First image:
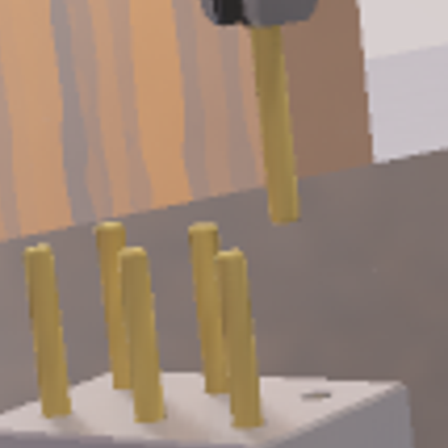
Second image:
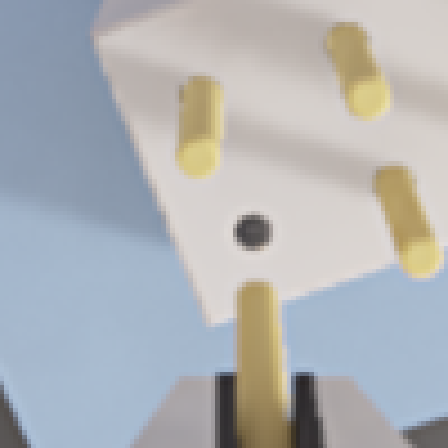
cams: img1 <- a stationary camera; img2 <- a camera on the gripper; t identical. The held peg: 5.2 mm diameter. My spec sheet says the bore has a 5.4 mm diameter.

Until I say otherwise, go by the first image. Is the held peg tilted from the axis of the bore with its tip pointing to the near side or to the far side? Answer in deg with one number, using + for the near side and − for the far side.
0

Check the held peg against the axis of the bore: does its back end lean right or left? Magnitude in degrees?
0°

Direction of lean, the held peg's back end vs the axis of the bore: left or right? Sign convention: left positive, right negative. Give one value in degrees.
0

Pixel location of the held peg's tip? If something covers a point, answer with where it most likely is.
(285, 221)

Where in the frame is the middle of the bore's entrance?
(316, 395)

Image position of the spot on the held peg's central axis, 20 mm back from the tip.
(273, 103)

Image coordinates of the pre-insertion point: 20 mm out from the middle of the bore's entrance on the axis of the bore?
(304, 280)

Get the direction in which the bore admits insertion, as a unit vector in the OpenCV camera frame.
[0.11, 0.97, 0.22]

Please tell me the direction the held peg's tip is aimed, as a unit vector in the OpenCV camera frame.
[0.11, 0.97, 0.22]

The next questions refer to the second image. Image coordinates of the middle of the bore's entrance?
(252, 232)

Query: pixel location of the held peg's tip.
(256, 297)

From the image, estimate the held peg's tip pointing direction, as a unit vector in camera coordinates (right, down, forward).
[0.00, -0.38, 0.92]

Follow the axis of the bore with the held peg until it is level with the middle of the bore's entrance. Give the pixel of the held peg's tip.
(251, 213)

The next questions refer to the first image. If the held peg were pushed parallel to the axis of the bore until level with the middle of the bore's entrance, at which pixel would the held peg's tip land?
(304, 399)

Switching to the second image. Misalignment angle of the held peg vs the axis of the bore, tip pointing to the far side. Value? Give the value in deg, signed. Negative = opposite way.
0

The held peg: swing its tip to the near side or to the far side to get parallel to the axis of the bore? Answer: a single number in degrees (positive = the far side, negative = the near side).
0
